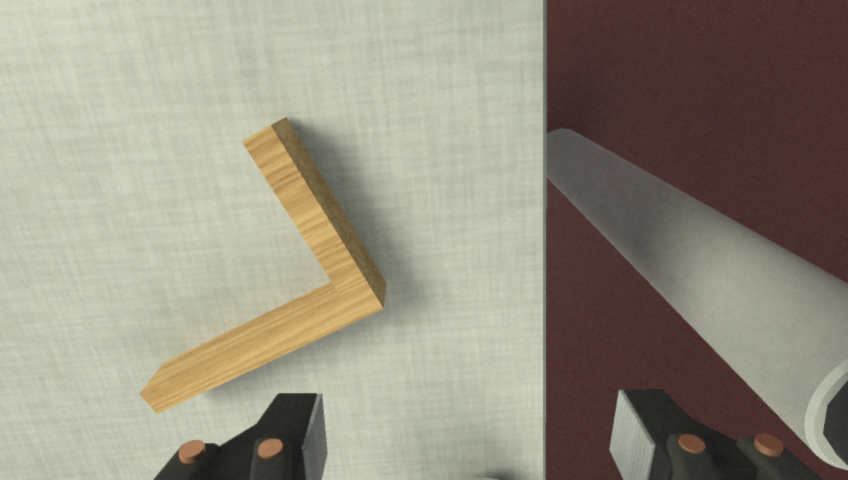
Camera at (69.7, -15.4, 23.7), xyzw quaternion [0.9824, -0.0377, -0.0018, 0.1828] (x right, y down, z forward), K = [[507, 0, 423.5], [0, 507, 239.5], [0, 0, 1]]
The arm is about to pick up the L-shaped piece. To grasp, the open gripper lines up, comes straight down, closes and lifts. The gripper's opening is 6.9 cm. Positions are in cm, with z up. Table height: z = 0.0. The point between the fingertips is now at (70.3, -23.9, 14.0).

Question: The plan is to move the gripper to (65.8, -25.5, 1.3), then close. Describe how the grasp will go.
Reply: It's held firmly, and lifts cleanly.
